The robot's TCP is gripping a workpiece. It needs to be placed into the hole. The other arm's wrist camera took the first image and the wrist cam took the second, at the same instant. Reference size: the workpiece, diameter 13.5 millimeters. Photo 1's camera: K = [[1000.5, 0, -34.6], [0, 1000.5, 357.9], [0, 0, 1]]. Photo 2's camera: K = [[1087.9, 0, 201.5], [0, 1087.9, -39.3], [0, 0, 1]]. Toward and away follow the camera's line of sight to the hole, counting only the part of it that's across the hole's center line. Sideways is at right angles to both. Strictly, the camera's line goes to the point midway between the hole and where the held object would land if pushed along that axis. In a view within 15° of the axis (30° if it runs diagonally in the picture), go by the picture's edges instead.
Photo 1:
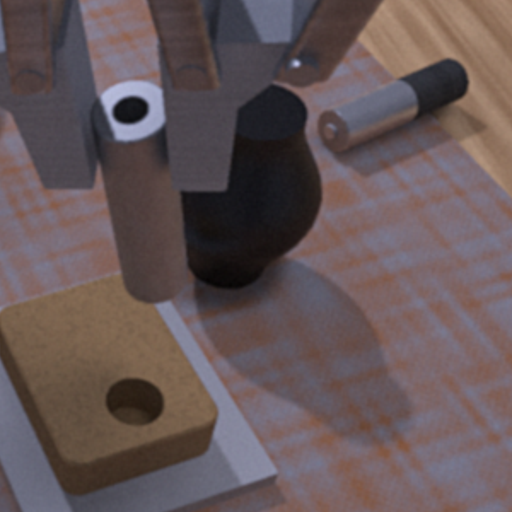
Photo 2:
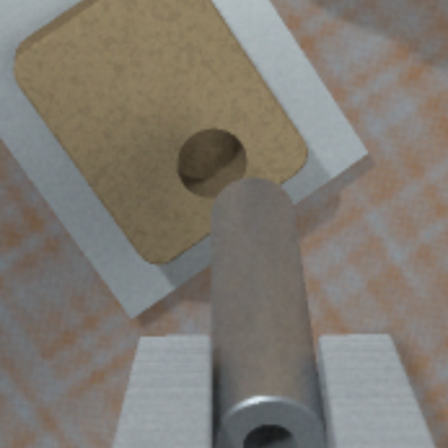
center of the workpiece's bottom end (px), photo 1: (155, 276)
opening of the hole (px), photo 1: (134, 401)
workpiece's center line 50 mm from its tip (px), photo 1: (131, 118)
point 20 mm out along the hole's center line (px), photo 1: (143, 350)
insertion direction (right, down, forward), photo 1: [0.04, 0.61, 0.79]
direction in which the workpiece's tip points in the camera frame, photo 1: [0.24, 0.46, 0.85]
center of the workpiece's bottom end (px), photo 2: (252, 214)
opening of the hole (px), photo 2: (212, 163)
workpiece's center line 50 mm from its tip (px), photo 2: (269, 434)
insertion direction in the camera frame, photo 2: [-0.15, -0.10, 0.98]
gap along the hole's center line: 41.2 mm
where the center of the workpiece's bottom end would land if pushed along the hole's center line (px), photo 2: (211, 145)
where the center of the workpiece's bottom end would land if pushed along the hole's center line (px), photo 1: (136, 389)
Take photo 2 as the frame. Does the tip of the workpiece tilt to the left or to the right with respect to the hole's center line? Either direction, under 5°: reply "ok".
right
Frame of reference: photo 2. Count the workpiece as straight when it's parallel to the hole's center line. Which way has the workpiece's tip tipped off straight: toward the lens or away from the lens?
Toward the lens, by 5.5°.
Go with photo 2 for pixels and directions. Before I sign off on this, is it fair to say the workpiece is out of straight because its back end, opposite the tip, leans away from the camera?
Yes
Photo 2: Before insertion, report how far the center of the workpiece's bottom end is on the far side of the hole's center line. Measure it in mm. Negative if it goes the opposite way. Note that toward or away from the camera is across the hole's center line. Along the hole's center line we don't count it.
-3.2
